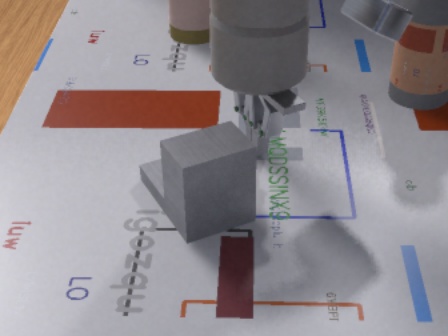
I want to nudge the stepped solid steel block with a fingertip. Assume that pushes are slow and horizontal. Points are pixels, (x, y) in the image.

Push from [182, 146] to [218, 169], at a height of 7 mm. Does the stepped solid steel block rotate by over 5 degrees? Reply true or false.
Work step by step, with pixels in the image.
In the image, it goes mostly right.
The center of mass is at [203, 181]. Projected to the push's height, it's at [204, 202].
The push's line passes above the center of mass.
Pushing right, above the center of mass, turns it clockwise.
Answer: true
